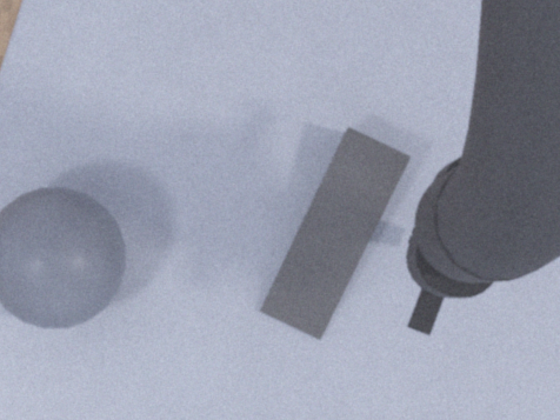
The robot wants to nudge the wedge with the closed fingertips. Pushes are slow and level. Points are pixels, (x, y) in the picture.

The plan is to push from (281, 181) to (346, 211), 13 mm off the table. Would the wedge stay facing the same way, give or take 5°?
Yes
